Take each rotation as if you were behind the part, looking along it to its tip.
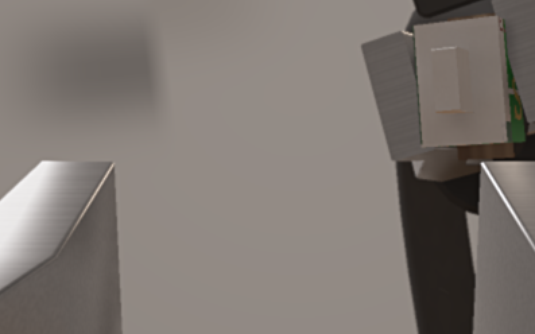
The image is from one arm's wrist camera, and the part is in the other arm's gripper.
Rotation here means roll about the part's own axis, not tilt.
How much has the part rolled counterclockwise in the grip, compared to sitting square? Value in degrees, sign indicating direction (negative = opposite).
12
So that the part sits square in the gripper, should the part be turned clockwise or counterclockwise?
Clockwise
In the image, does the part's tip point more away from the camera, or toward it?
Toward
